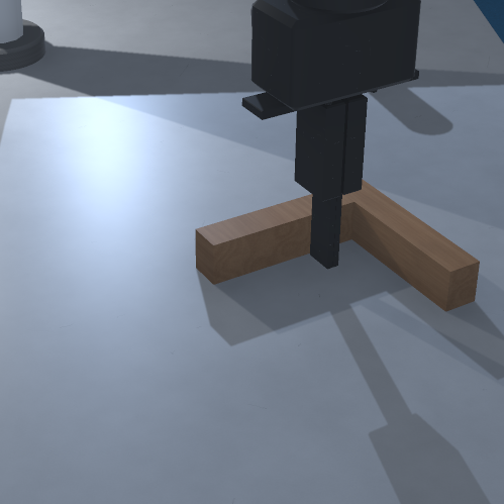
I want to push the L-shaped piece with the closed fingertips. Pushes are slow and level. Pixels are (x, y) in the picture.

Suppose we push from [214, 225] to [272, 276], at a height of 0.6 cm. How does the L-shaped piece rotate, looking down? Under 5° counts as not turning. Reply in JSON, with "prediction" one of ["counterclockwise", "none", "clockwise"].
{"prediction": "counterclockwise"}
